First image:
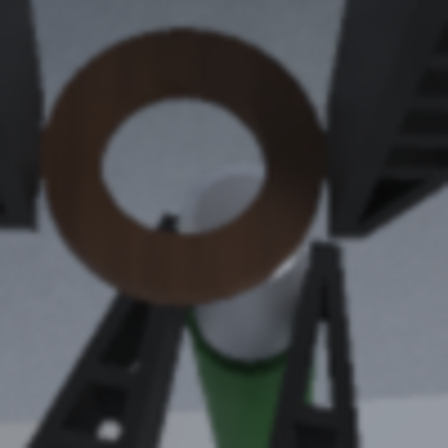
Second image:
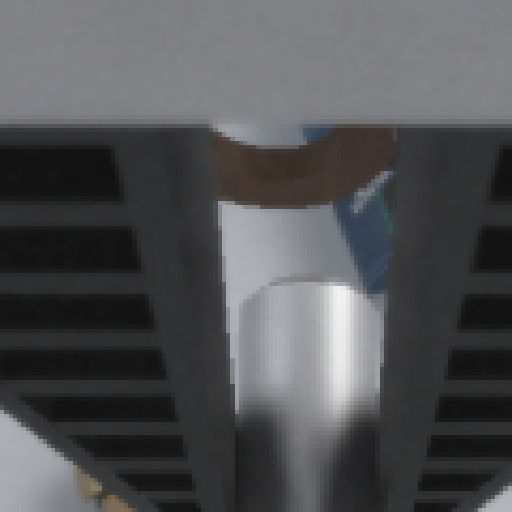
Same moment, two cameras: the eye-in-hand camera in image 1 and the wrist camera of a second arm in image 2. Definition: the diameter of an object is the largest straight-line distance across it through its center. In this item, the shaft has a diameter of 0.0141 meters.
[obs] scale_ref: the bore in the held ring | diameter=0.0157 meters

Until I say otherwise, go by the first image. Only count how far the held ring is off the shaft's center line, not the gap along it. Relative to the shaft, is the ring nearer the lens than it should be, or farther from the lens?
Nearer
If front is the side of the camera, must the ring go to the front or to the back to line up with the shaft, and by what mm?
To the back, 1.0 mm.
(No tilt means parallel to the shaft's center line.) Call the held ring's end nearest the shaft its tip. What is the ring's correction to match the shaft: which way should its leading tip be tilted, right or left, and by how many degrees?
Right, 4 degrees
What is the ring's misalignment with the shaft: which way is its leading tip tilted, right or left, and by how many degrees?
Left, 4 degrees
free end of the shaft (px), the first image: (241, 218)
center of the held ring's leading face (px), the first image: (183, 173)
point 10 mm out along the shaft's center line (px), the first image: (238, 183)
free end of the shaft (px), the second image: (307, 299)
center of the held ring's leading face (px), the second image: (264, 139)
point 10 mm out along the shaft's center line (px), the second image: (308, 213)
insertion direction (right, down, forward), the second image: [-0.01, 0.95, -0.31]
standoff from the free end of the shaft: 1.72 cm
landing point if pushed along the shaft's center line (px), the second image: (261, 286)
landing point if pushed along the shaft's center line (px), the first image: (194, 233)
